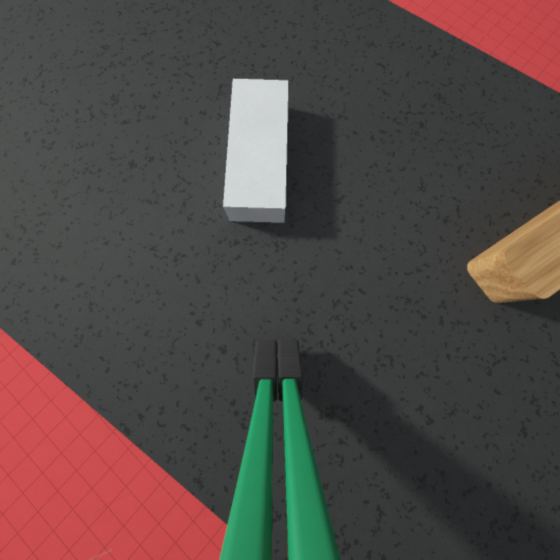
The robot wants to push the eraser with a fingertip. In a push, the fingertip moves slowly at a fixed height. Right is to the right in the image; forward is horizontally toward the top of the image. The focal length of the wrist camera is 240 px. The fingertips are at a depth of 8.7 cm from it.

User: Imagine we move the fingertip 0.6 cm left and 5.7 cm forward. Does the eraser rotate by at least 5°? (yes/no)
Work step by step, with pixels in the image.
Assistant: The push goes from (277, 351) to (263, 204).
In the image, it goes mostly up.
The center of mass is at (258, 151).
The push's line passes through the center of mass.
Pushing up, through the center of mass, slides it with almost no turn.
Answer: no

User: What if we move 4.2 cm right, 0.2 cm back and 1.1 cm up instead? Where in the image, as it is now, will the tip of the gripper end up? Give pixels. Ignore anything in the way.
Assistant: (411, 362)

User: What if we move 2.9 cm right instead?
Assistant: (356, 351)

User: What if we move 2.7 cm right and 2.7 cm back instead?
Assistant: (357, 432)
